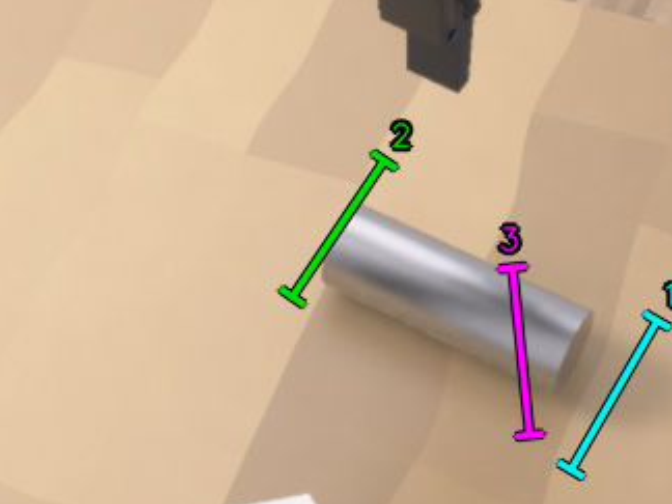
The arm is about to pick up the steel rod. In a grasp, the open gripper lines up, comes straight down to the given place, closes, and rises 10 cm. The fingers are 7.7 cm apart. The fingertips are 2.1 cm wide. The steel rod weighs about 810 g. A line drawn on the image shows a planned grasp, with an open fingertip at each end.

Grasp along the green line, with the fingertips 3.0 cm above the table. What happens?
It slips out of the fingers as they lift.
